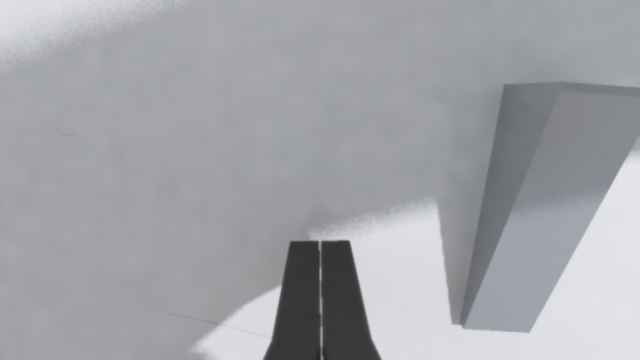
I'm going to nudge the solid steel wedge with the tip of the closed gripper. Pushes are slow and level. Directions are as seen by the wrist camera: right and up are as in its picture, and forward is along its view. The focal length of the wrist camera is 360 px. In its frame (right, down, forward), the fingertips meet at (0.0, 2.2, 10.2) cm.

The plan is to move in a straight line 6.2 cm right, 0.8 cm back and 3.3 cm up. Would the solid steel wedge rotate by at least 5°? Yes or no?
Yes

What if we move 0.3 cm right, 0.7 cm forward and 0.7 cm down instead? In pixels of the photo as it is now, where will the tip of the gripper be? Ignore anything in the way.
(331, 277)

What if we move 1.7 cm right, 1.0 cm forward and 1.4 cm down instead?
(375, 296)
